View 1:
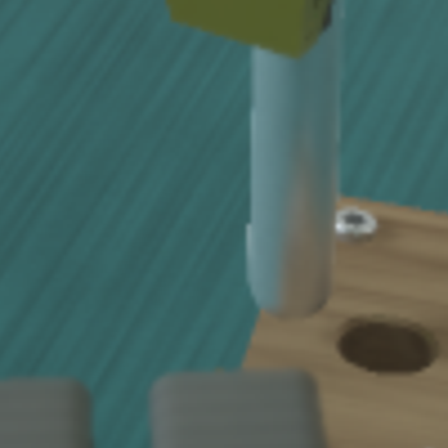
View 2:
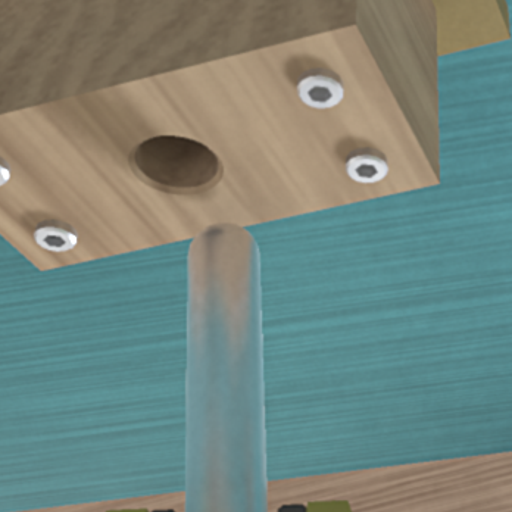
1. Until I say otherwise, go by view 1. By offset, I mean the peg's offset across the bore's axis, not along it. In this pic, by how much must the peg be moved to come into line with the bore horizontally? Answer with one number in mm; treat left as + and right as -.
-8 mm
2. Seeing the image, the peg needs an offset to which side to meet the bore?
The right
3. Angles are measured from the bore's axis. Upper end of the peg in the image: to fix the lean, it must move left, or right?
right
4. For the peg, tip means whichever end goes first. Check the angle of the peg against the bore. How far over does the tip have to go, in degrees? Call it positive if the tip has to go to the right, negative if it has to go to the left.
-3.8°
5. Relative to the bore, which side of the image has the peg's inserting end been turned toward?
Right
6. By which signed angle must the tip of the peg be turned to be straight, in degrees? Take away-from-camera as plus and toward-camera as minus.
-4.4°
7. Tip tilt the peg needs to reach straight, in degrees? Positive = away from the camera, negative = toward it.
-4.4°
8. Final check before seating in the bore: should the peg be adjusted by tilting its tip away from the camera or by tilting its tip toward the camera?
It should be adjusted by tilting its tip 4.4° toward the camera.
